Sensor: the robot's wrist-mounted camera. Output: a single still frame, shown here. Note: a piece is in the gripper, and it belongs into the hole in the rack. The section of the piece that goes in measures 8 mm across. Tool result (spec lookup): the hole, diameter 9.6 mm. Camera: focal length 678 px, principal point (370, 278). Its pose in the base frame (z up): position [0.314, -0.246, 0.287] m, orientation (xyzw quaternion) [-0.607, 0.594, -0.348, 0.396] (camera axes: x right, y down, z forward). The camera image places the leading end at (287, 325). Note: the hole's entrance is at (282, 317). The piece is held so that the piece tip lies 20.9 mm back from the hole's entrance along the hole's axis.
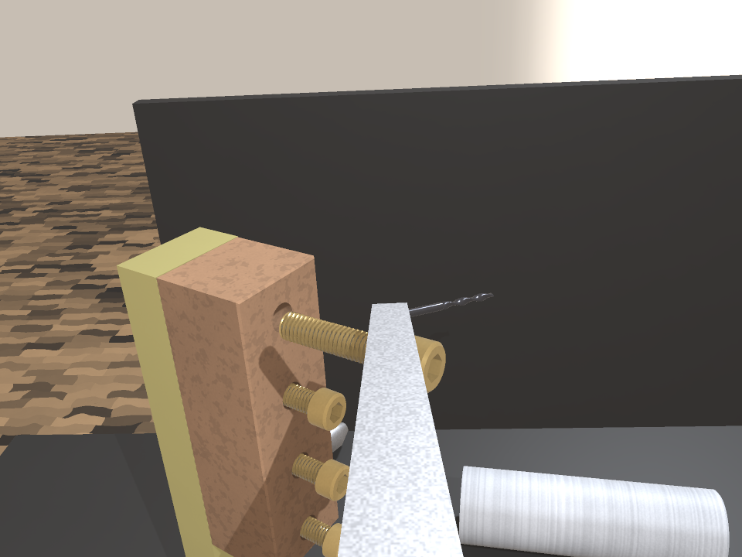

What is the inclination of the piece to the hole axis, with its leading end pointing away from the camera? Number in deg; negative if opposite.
1
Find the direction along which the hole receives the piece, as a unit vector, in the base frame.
[0.51, 0.86, 0.00]
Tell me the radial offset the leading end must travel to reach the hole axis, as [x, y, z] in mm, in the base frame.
[17.5, -10.3, -13.5]
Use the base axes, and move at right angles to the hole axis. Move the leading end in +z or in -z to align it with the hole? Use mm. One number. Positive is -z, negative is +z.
13.5
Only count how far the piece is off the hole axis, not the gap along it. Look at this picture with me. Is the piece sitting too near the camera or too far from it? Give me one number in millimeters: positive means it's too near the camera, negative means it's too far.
+24.3 mm
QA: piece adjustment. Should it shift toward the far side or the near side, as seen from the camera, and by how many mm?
Far side, 24.3 mm
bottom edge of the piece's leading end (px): (283, 339)
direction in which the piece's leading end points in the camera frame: [-0.83, -0.19, 0.52]
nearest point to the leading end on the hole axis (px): (336, 334)
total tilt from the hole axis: 1°
